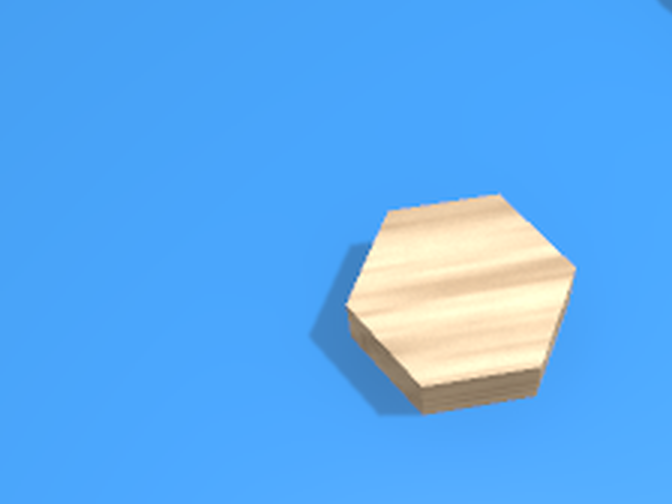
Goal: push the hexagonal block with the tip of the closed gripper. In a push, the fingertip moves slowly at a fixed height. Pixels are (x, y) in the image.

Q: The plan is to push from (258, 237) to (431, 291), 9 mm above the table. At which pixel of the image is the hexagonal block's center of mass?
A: (461, 303)

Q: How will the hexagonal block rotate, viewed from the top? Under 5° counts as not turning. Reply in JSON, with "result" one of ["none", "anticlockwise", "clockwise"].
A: {"result": "none"}
